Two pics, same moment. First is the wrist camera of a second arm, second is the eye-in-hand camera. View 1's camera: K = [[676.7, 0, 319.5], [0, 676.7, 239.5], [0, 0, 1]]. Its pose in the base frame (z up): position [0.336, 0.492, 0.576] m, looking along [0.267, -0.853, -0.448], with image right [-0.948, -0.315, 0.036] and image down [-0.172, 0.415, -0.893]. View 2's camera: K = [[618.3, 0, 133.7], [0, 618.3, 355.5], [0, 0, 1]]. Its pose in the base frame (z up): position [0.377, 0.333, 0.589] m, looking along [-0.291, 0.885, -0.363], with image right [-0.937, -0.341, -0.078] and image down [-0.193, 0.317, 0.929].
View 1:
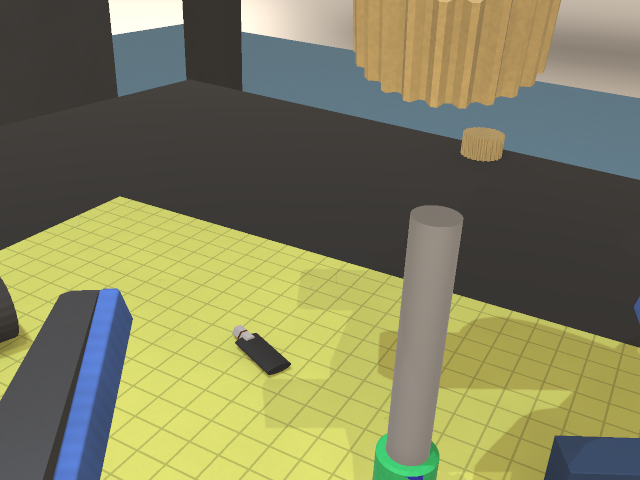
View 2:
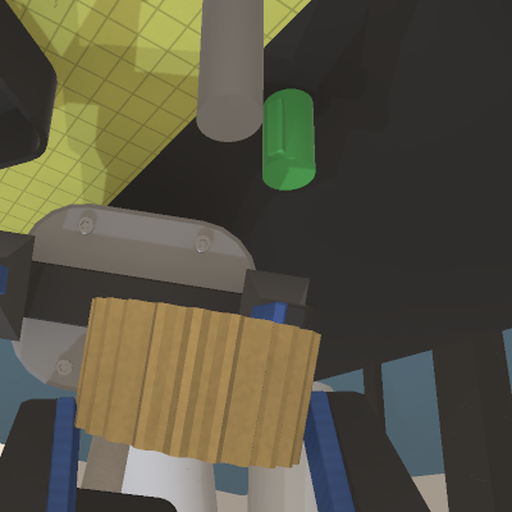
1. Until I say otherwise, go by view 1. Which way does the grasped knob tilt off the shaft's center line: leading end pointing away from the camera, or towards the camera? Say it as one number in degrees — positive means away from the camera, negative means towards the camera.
22.7
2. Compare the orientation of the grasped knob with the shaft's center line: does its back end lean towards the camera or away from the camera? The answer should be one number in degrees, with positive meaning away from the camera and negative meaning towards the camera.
-22.7
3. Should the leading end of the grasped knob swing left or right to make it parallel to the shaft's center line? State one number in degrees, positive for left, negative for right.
0.4
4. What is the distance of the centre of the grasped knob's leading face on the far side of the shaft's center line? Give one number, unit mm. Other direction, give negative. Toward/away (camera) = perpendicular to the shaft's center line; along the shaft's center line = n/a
-3.4
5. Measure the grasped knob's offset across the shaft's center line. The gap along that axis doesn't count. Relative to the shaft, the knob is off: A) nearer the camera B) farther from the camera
A
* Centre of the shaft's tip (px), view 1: (436, 215)
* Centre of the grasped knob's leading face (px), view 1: (448, 49)
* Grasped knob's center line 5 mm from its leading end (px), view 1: (452, 17)
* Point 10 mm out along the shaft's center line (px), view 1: (444, 157)
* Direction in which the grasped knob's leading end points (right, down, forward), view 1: [0.05, 0.66, 0.75]
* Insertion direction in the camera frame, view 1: [-0.04, 0.89, 0.45]
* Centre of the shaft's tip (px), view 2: (229, 119)
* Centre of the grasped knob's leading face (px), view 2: (204, 317)
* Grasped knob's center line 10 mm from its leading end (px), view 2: (190, 400)
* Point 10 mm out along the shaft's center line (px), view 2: (227, 182)
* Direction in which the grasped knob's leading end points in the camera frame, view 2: [0.16, -0.99, -0.02]
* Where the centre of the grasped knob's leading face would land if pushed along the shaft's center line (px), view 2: (211, 134)
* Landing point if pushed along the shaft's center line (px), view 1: (428, 223)
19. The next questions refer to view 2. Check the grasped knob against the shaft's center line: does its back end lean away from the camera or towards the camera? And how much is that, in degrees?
Away, 21.5 degrees
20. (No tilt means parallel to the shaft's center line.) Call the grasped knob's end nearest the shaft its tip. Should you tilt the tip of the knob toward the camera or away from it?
away
